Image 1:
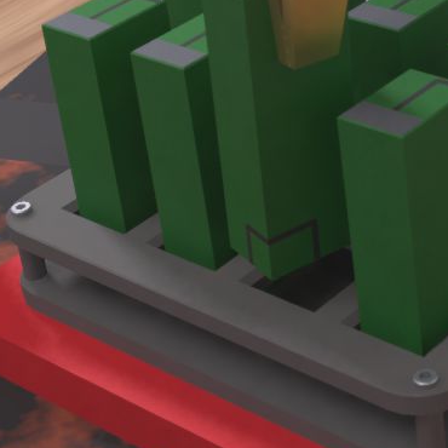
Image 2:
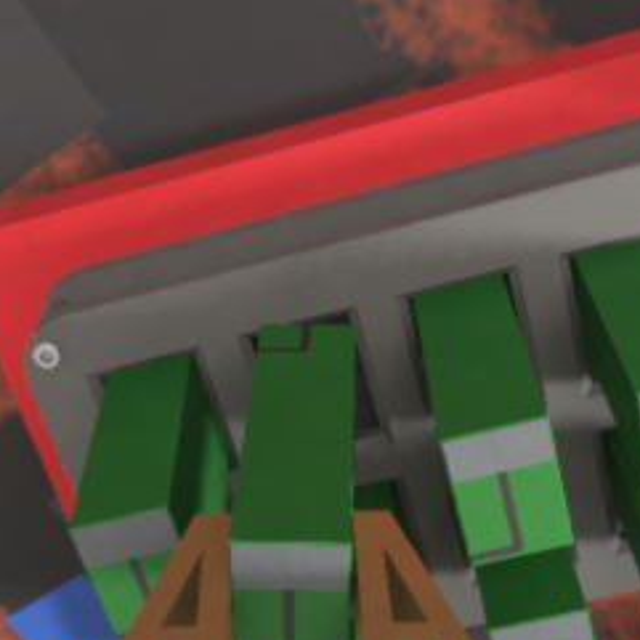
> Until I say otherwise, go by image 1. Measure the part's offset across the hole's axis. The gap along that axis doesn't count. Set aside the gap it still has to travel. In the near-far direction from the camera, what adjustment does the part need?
Move it farther from the camera.

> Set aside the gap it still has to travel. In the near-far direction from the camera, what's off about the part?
It's too near the camera.

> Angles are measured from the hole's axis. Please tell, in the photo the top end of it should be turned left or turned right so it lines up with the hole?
left

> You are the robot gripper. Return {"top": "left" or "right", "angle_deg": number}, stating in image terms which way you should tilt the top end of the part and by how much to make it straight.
{"top": "left", "angle_deg": 1.9}

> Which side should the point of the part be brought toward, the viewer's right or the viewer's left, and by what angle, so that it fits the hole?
The viewer's right, 1.9°

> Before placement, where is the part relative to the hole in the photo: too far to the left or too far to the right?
It's too far to the left.

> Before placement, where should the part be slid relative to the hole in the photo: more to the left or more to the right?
It should be slid more to the right.

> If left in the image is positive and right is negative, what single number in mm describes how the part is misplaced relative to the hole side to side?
+3.9 mm

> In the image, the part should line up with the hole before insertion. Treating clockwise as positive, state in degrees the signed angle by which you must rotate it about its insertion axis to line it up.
-14.8°

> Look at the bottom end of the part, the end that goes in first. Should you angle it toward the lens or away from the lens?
toward

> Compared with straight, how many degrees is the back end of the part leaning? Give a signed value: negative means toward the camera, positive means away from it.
-1.9°
